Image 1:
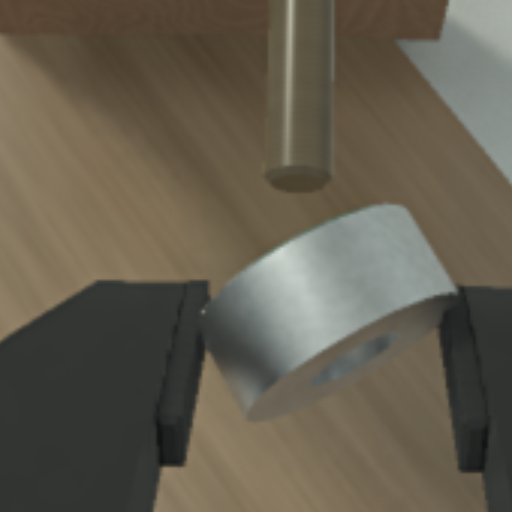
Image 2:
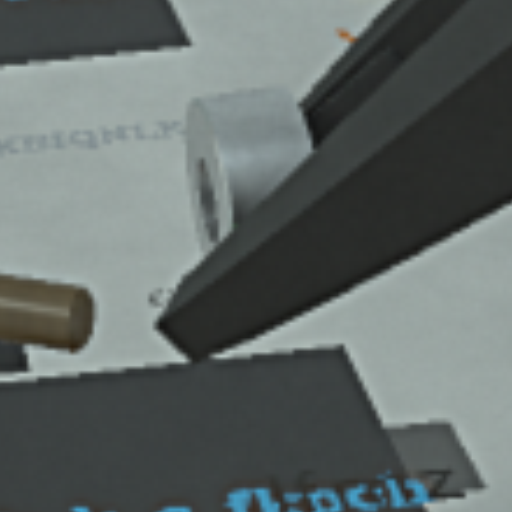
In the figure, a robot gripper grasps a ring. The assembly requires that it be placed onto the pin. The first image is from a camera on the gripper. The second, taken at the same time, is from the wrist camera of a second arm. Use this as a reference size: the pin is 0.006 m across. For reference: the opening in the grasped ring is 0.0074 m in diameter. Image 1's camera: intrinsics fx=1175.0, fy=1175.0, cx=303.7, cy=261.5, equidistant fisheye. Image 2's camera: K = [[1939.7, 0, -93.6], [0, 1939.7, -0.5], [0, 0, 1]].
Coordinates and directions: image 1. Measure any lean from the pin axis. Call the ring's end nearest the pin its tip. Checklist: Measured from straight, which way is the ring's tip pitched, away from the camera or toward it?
The tip is pitched 2.4° away from the camera.

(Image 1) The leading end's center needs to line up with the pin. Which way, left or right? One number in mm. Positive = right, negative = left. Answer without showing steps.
-0.5

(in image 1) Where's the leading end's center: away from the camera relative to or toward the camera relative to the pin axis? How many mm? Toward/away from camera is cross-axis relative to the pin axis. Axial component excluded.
Toward, 13.2 mm

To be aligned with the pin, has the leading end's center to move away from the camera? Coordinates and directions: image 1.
Yes

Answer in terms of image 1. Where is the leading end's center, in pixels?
x=302, y=270

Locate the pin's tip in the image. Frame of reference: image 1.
x=297, y=184

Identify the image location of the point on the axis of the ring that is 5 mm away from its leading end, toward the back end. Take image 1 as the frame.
x=335, y=328

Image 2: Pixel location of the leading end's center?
x=207, y=202

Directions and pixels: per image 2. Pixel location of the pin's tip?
x=86, y=320

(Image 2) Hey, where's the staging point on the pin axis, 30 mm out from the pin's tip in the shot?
x=425, y=375

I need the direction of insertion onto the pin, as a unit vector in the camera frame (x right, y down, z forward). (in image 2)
[-0.90, -0.08, 0.43]

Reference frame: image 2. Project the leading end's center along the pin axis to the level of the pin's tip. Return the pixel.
x=80, y=185

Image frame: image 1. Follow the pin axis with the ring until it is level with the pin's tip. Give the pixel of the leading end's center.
x=305, y=126

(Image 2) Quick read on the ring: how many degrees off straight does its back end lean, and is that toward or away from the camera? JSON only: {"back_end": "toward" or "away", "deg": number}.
{"back_end": "away", "deg": 25.5}

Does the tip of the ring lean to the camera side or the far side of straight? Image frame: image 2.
It leans to the camera side, by 25.5°.
